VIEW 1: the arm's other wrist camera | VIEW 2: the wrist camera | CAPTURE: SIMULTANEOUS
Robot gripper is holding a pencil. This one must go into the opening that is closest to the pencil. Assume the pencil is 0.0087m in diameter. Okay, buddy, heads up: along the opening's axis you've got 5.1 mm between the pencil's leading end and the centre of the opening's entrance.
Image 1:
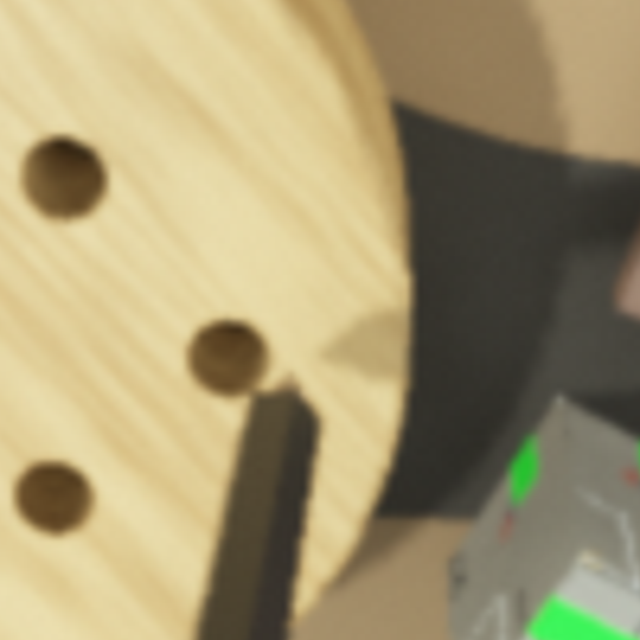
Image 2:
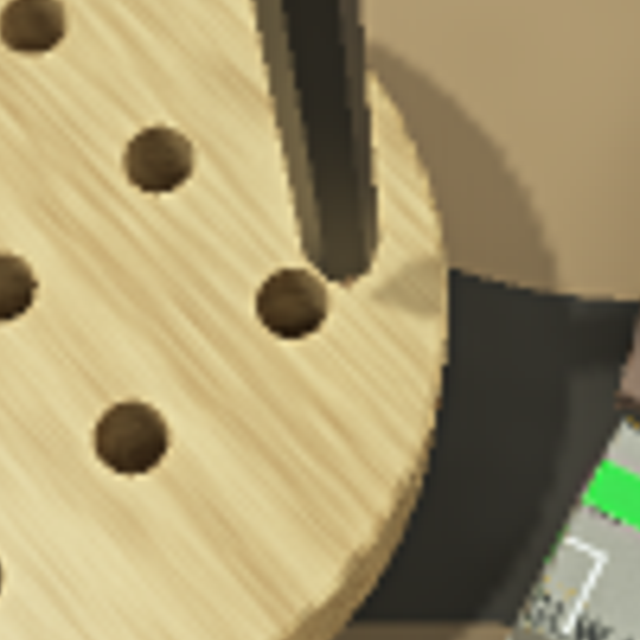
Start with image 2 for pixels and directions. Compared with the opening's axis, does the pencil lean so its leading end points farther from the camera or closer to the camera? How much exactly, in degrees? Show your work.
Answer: If it were straight, the pencil would be seen about 20° from end-on
It's seen about 20° from end-on
Its back end leans 20 - 20 = 0°
Answer: 0°
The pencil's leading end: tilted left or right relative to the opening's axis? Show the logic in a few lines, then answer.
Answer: Leading end at (347, 286)
50 mm back along its center line: (320, 98)
If it were straight, that would be at (342, 99)
The difference has a component of 21.9 px left
At about 11.16 px/mm, that's 21.9 / 11.16 = 2.0 mm
Its back end leans asin(2.0 / 50) = 2° that way, so its leading end points right
Answer: Right
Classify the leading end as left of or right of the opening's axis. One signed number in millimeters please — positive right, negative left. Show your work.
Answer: Leading end at (347, 286), opening at (292, 303)
Gap along the axis ≈ 5.1 mm
Pushed straight in, it lands at (347, 300)
Its miss has a component of 55.3 px right
Scale that way ≈ 8.28 px/mm
Offset = 55.3 / 8.28 = 6.7 mm
Answer: 6.7
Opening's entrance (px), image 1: (228, 359)
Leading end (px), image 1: (290, 376)
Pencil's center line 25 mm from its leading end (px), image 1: (270, 476)
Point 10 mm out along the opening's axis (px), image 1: (223, 396)
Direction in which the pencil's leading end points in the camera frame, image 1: [0.06, -0.49, 0.87]
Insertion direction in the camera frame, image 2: [0.02, 0.28, 0.96]
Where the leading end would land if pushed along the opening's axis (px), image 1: (292, 358)
